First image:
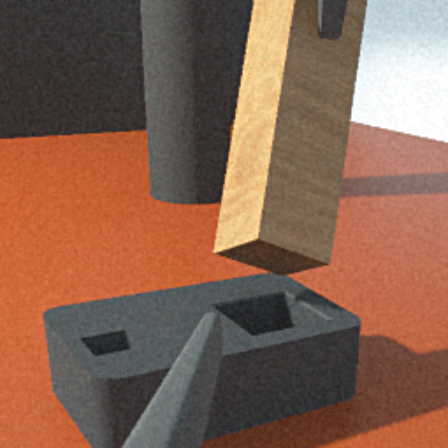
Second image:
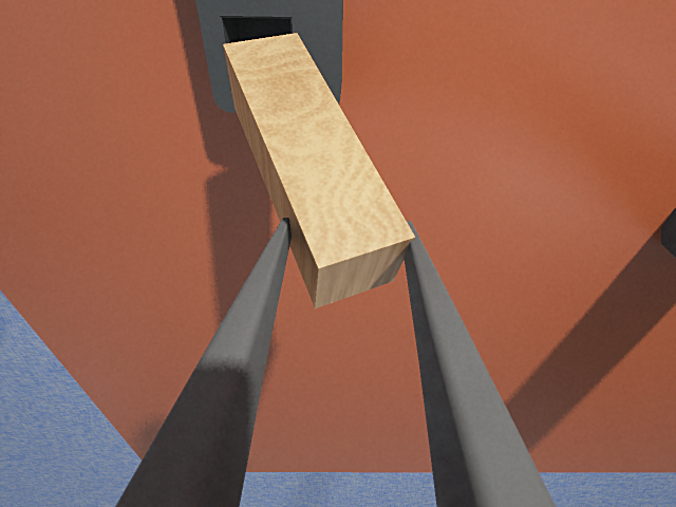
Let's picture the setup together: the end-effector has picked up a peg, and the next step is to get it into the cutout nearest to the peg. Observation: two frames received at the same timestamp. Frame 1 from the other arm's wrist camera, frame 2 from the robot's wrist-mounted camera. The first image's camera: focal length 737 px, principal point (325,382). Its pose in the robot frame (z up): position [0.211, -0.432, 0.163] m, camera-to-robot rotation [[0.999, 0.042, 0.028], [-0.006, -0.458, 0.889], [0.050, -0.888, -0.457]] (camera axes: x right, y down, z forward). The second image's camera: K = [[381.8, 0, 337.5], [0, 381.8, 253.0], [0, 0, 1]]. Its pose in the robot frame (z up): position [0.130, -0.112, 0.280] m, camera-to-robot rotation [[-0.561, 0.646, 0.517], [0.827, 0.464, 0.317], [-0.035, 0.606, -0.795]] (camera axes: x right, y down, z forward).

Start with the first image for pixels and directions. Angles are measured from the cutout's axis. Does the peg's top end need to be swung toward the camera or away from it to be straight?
The top end needs to be swung toward the camera.
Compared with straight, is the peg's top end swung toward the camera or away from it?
The top end is swung away from the camera.
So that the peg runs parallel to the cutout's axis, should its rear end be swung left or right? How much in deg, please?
Left, 7 degrees
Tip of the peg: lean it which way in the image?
Right
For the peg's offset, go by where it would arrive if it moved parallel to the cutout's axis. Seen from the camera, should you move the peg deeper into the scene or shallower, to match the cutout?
Shallower
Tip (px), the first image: (271,258)
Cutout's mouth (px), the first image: (270,311)
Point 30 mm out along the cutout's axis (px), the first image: (271,244)
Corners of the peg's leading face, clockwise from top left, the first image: (213,253), (257,238), (330,264), (282,276)
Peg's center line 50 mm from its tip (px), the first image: (287,149)
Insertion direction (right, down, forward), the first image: [-0.05, 0.89, 0.46]
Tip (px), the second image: (264,72)
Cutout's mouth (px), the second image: (259,56)
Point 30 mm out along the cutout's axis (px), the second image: (247,68)
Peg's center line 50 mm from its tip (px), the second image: (295,138)
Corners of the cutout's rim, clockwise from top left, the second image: (221,17), (290,19), (294,92), (232,90)
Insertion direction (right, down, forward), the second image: [0.03, -0.61, 0.80]
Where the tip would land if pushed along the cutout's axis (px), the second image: (271,64)
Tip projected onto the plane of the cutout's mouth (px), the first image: (270,305)
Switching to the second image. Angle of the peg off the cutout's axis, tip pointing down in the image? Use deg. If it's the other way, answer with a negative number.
-23
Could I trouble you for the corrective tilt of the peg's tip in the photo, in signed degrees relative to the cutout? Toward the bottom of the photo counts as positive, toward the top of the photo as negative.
+23°
